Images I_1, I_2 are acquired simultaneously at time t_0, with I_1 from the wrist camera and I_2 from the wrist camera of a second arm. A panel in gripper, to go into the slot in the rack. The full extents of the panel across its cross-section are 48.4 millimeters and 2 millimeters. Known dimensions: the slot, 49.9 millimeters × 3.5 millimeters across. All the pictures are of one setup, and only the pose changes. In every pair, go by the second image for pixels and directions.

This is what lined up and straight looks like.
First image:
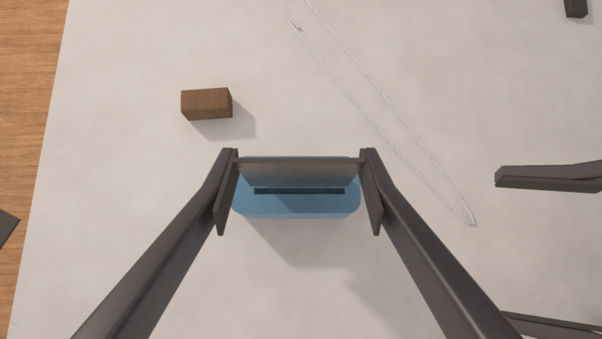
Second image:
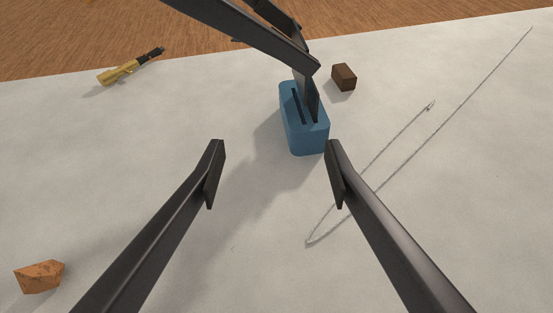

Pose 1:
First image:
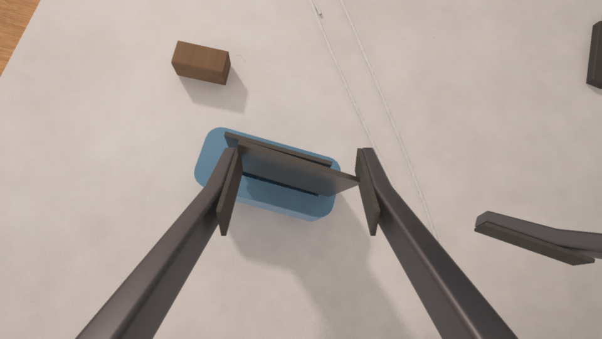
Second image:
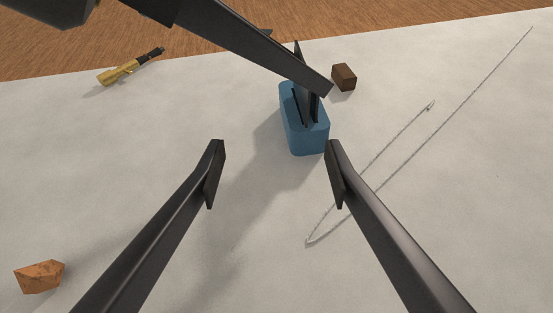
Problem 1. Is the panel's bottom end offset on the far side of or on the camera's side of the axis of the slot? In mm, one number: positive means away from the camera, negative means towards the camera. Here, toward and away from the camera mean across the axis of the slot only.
-6
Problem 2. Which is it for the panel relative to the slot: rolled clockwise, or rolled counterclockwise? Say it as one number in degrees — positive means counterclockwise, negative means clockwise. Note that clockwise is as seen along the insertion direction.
0
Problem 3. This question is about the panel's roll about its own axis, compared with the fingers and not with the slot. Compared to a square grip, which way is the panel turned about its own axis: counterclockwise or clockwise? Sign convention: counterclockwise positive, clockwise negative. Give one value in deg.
-15
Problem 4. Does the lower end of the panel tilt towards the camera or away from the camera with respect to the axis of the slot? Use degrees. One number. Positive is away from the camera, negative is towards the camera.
6
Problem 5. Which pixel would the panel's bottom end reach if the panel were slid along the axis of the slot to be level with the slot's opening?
[299, 109]

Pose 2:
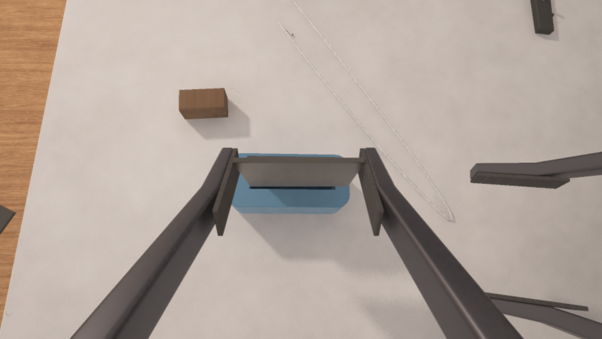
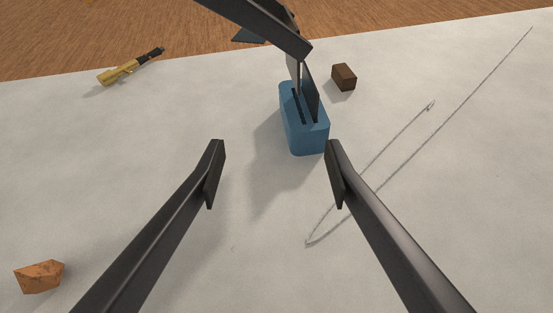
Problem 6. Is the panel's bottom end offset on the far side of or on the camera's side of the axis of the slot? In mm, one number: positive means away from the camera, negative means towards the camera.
-3
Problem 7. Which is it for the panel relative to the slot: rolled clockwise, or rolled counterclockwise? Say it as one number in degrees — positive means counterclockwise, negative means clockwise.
0
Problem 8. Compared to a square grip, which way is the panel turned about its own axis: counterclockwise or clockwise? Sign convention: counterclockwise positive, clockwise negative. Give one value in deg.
0
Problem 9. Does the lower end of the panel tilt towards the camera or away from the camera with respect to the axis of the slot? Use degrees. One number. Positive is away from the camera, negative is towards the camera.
-3
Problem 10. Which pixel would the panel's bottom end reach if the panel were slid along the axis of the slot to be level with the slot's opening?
[292, 107]

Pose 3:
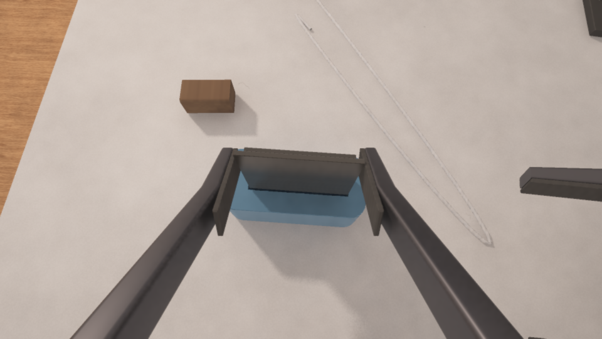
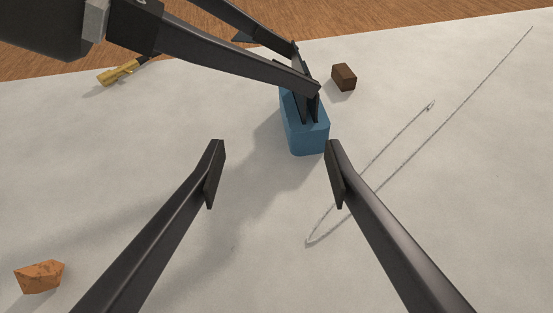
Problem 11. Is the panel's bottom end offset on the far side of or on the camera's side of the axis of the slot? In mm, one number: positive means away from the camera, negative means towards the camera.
0
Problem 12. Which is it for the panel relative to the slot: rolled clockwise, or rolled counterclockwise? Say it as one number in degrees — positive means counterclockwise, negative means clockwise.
0
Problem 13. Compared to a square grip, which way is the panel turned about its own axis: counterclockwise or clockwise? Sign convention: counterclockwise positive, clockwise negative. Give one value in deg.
-4
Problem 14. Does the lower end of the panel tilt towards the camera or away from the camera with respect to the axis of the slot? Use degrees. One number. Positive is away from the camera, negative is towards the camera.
0
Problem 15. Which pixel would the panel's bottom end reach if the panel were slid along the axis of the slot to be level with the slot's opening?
[298, 104]

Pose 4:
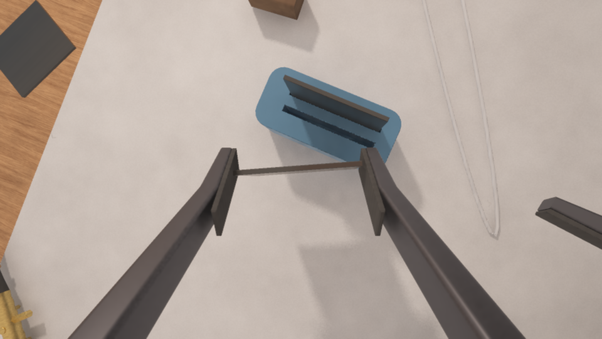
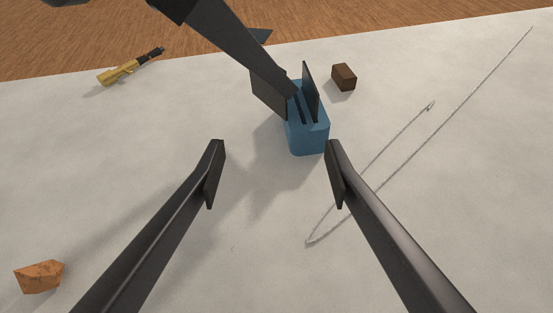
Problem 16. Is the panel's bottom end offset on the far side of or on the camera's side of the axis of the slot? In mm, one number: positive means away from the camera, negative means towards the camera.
-2
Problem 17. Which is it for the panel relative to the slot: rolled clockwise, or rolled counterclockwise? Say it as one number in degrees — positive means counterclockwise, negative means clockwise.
28
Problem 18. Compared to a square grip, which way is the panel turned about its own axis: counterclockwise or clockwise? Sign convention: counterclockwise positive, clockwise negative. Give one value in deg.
4
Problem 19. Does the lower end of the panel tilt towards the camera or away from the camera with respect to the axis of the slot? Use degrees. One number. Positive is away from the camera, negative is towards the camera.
0
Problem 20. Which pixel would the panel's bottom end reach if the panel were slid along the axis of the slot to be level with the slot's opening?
[269, 108]

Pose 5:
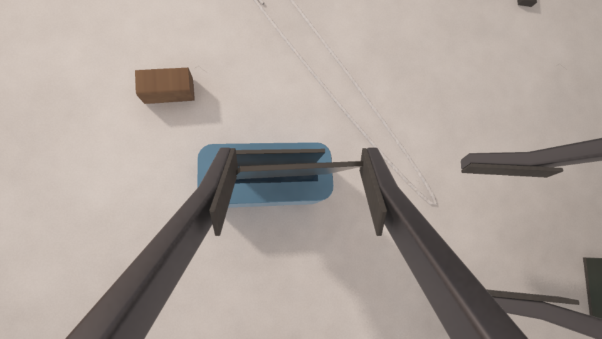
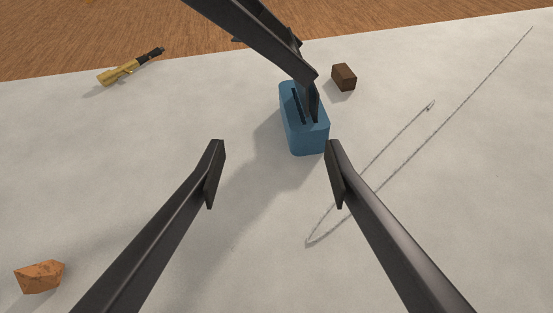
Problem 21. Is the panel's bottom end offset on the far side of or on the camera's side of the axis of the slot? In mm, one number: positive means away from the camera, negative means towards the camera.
-4
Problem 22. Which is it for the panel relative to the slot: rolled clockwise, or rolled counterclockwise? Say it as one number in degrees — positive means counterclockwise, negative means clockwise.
2
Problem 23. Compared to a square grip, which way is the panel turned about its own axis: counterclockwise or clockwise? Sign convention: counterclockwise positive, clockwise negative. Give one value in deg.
4
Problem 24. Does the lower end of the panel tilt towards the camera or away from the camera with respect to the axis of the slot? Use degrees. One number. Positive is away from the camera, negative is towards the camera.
9
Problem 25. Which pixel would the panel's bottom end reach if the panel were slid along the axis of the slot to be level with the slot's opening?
[299, 107]
